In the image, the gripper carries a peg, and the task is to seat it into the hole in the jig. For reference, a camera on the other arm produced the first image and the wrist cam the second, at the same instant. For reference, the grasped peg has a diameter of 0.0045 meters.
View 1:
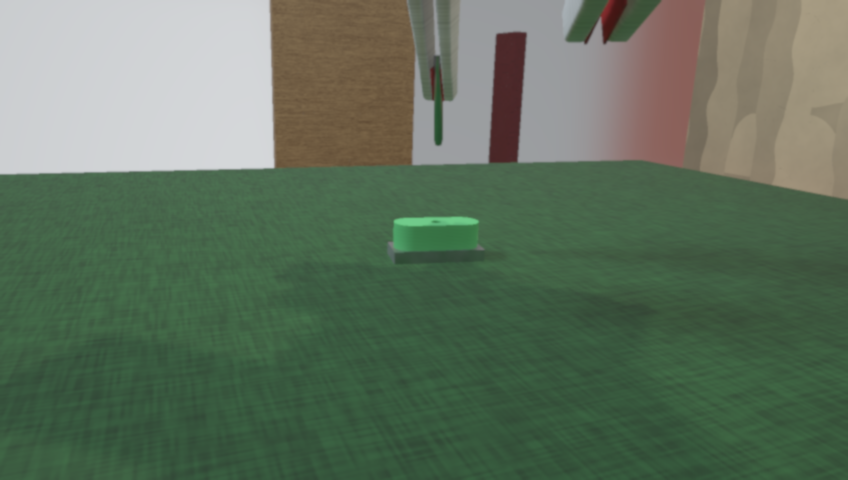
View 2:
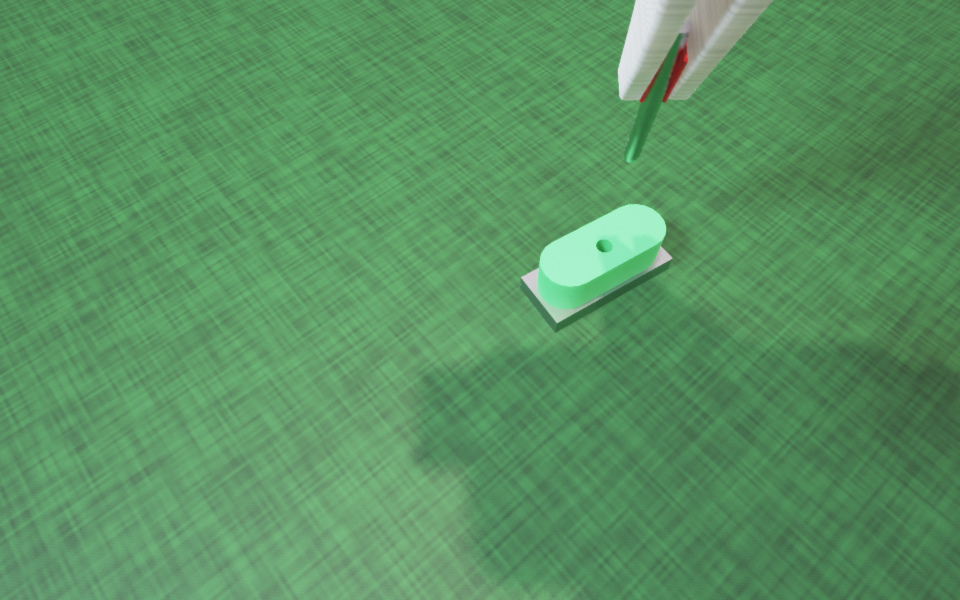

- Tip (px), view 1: (438, 145)
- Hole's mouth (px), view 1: (436, 221)
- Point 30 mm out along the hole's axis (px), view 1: (438, 164)
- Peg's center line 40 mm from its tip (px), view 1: (438, 63)
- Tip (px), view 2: (630, 157)
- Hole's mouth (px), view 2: (604, 245)
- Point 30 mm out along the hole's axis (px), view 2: (622, 180)
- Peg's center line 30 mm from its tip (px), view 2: (661, 75)
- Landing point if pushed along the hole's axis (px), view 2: (605, 249)
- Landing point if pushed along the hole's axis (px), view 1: (435, 222)

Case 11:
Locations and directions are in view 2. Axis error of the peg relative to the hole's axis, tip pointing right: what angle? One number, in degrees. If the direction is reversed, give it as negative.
-3

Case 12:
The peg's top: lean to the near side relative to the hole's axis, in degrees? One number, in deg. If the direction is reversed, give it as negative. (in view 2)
9

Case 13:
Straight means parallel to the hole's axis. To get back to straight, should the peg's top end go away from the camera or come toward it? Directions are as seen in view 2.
Away

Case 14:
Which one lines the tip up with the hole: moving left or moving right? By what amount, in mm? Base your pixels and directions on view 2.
Left, 0.5 mm

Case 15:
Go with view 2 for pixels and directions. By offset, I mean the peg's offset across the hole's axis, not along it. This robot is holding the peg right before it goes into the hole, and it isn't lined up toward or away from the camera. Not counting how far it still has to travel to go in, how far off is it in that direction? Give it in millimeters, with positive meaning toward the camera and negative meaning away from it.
+1.3 mm

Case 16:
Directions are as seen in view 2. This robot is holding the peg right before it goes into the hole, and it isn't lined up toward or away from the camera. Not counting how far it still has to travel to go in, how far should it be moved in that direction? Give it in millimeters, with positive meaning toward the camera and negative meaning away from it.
-1.3 mm

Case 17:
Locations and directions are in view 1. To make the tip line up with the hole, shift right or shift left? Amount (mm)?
Right, 0.4 mm

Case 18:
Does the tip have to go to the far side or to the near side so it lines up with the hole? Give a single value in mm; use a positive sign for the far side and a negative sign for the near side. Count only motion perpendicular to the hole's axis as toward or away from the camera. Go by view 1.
1.3
